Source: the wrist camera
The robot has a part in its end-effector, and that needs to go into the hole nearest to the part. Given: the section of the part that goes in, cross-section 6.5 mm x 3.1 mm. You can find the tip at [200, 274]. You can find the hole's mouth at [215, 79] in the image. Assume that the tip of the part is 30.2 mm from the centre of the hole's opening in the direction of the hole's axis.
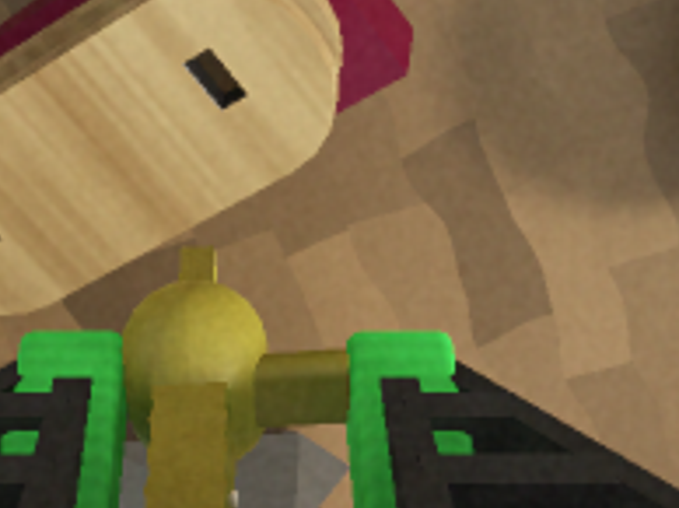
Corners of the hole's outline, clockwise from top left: [183, 64], [209, 48], [247, 94], [221, 109]
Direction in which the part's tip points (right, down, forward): [0.00, -0.50, 0.86]
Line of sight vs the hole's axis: 31 degrees
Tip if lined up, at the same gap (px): [176, 243]
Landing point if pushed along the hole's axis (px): [235, 107]
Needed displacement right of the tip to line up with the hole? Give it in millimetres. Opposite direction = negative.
-2.8
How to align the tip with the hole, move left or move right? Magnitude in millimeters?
2.8 mm left
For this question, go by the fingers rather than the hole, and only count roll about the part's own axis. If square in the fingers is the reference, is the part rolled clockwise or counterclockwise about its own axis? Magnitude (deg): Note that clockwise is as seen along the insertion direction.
5 degrees counterclockwise
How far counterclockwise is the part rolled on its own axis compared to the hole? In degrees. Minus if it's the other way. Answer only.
-32
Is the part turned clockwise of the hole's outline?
Yes.
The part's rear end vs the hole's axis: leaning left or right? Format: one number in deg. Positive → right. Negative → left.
5
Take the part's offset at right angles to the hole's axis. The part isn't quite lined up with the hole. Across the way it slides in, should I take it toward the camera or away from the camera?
toward
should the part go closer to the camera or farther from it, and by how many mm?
closer to the camera, 3.0 mm
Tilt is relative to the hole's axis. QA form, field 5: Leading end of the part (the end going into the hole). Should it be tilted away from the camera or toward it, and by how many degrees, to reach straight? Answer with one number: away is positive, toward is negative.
-6°
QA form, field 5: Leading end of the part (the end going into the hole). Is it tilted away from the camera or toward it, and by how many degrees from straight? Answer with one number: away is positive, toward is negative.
6°
